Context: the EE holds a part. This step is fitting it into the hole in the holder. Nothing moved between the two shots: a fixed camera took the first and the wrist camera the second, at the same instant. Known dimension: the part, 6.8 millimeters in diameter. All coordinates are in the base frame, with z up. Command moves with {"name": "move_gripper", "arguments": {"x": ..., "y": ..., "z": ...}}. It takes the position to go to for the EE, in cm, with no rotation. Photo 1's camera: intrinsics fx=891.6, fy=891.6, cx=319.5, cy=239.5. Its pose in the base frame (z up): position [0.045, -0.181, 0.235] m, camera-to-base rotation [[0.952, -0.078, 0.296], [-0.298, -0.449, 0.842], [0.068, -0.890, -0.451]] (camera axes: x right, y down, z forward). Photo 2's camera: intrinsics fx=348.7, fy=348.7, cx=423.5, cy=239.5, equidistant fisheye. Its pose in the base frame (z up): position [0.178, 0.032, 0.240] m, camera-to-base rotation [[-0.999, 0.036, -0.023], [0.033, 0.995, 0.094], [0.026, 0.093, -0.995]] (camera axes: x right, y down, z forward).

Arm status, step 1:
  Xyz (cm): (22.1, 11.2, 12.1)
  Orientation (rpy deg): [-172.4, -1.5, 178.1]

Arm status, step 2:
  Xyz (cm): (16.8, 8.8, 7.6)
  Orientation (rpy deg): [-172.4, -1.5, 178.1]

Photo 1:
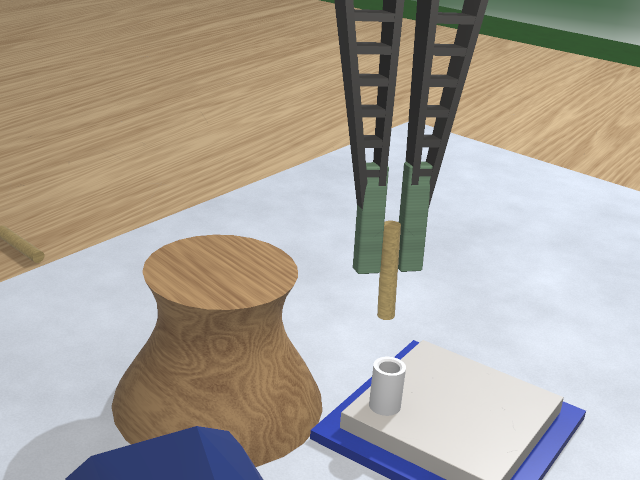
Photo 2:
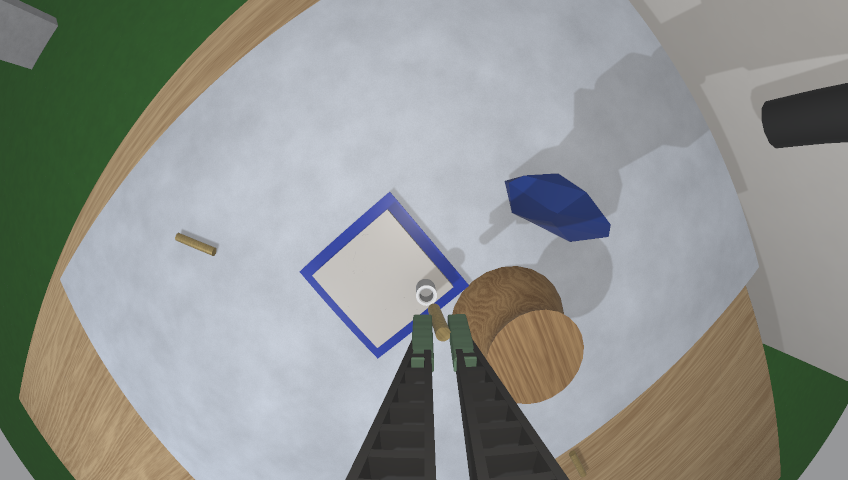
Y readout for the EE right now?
8.8

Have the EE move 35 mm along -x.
{"name": "move_gripper", "arguments": {"x": 13.3, "y": 8.8, "z": 7.6}}

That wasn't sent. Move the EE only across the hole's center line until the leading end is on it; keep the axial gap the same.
{"name": "move_gripper", "arguments": {"x": 17.1, "y": 8.6, "z": 7.6}}
